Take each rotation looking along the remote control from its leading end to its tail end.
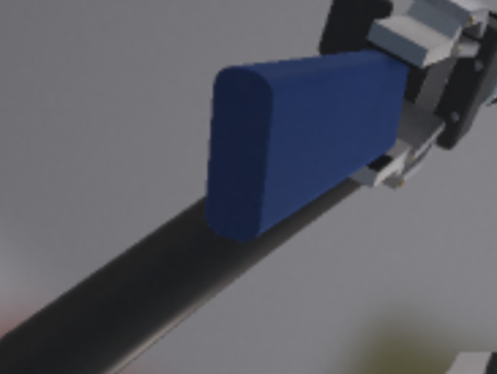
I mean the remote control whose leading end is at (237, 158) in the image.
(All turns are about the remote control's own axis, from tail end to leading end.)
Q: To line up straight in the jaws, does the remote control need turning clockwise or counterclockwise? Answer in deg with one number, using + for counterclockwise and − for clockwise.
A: -12

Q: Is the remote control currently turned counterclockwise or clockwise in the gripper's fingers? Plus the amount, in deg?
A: 12° counterclockwise
